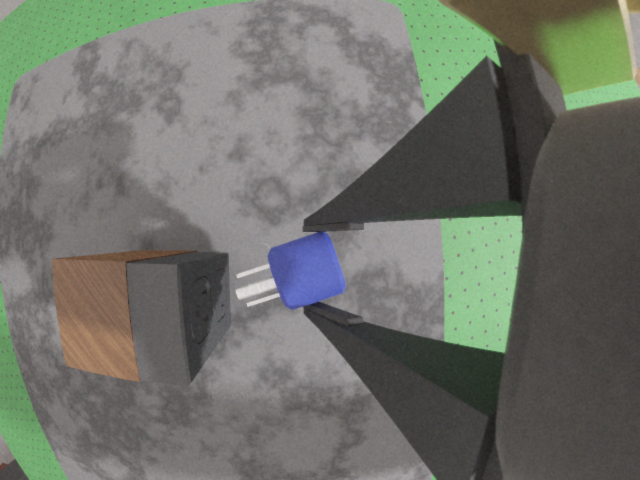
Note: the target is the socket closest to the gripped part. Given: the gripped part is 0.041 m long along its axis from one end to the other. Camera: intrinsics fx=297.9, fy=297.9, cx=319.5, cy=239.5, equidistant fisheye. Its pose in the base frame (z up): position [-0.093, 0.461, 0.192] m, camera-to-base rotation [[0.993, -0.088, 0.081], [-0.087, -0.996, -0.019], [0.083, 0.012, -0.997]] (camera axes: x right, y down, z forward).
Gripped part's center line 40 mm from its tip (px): (332, 261)
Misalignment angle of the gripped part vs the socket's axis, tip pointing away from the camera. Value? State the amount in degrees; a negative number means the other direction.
6
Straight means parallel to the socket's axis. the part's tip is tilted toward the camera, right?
no
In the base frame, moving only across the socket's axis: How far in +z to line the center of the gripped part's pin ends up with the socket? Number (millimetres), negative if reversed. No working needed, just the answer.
-5.8
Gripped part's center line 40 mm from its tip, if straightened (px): (337, 291)
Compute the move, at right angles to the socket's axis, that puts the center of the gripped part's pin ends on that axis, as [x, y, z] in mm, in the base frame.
[-0.8, -9.2, -5.8]
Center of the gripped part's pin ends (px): (240, 292)
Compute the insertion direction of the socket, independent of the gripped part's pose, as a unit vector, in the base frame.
[-1.00, 0.09, 0.00]
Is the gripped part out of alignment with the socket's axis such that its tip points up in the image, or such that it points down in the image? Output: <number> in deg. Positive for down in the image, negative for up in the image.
18
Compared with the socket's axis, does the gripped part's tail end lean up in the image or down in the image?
Up
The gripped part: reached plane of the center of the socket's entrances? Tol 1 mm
No
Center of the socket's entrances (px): (201, 308)
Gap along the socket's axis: 19.0 mm
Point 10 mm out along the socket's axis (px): (223, 309)
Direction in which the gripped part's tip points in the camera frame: [-0.95, 0.32, -0.05]
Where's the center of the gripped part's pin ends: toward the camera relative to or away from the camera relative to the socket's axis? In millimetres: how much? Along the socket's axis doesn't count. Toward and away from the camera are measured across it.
Toward, 7.7 mm
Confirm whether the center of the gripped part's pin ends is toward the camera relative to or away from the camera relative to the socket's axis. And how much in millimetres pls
Toward, 7.7 mm
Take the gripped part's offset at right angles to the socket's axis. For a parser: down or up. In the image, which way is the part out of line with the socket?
up
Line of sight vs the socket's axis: 72°
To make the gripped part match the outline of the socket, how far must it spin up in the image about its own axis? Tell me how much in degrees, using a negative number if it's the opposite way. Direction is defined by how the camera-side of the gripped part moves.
-1
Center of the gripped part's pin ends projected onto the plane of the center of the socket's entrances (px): (196, 290)
